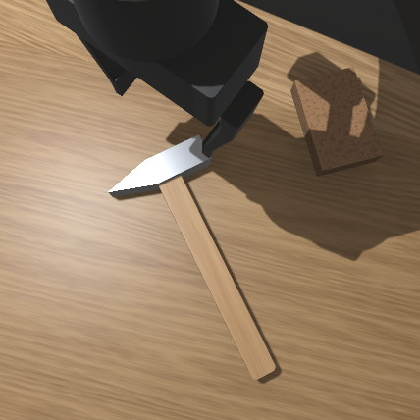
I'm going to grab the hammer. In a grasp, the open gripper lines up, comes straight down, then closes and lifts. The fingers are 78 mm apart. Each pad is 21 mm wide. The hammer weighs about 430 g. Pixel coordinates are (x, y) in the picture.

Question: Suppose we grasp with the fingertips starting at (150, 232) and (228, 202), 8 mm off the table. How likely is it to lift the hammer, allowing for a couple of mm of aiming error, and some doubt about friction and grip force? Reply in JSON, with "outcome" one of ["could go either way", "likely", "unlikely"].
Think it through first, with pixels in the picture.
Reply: Way in: clear.
The fingers overlap it by 11 mm from their tips.
Width at the pads: 24 mm
Once gripped, the pads press on it head-on.
Weight: about 430 g
Center of mass: (172, 179), 39 mm horizontally from the middle of where it's gripped
The pads can hold that.
Answer: {"outcome": "likely"}
